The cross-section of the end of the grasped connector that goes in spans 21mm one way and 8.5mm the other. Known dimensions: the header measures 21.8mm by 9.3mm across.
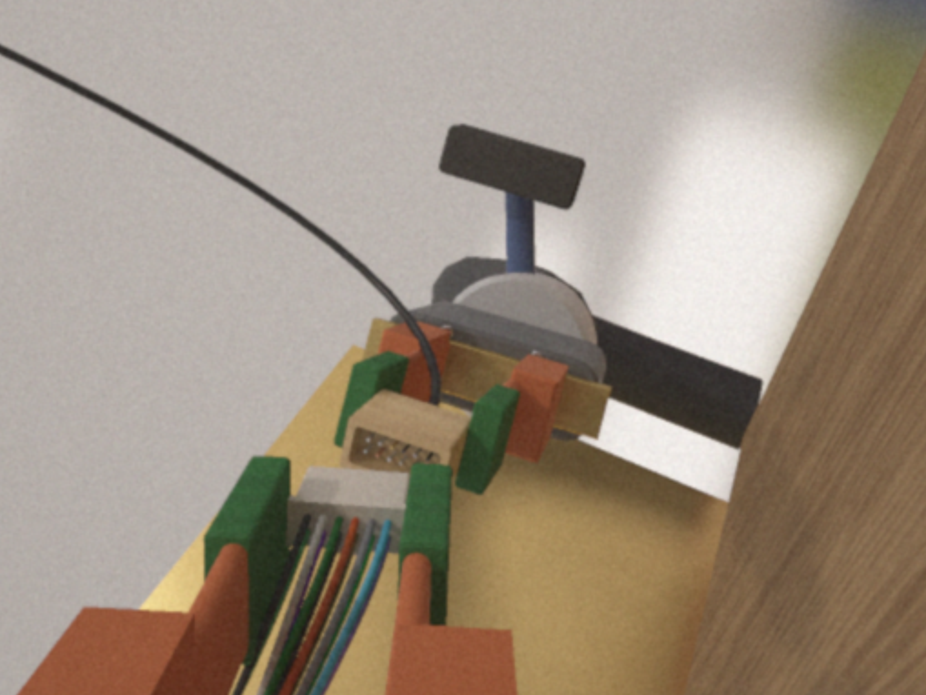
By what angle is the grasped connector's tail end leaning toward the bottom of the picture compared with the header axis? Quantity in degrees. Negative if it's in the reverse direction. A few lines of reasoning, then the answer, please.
Leading end at (358, 488)
10 mm back along its center line: (351, 513)
If it were straight, that would be at (339, 509)
The difference has a component of 2.7 px toward the bottom of the picture
At about 5.01 px/mm, that's 2.7 / 5.01 = 0.5 mm
Its tail end leans asin(0.5 / 10) = 3° that way, so its leading end points toward the top of the picture
Final answer: 3
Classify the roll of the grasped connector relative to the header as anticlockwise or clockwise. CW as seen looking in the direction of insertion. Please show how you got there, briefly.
Across its leading end, its midline runs from (307, 484) to (409, 492)
Matched to the header, that would run from (308, 477) to (408, 499)
So it's rolled about 9° anticlockwise
Final answer: Anticlockwise
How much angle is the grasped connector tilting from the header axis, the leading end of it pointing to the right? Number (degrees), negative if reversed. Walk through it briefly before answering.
Leading end at (358, 488)
10 mm back along its center line: (351, 513)
If it were straight, that would be at (339, 509)
The difference has a component of 11.5 px to the right
At about 4.89 px/mm, that's 11.5 / 4.89 = 2.4 mm
Its tail end leans asin(2.4 / 10) = 14° that way, so its leading end points to the left
Final answer: -14
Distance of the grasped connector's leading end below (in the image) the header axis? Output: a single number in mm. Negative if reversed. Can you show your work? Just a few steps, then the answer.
Leading end at (358, 488), header at (393, 458)
Gap along the axis ≈ 24.2 mm
Pushed straight in, it lands at (396, 446)
Its miss has a component of 12.4 px toward the top of the picture
Scale that way ≈ 4.16 px/mm
Offset = 12.4 / 4.16 = 3.0 mm
Final answer: -3.0
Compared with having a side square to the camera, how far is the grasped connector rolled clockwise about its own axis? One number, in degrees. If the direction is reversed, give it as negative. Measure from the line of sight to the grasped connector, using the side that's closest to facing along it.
-12
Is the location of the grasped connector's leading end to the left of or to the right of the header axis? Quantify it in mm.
0.6 mm right
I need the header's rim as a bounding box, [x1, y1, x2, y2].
[347, 425, 442, 491]
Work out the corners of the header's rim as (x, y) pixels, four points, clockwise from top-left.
(355, 425), (442, 454), (433, 491), (347, 461)
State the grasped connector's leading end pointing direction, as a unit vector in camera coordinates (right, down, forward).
[0.04, -0.15, 0.99]
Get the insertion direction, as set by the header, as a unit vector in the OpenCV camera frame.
[0.27, -0.09, 0.96]
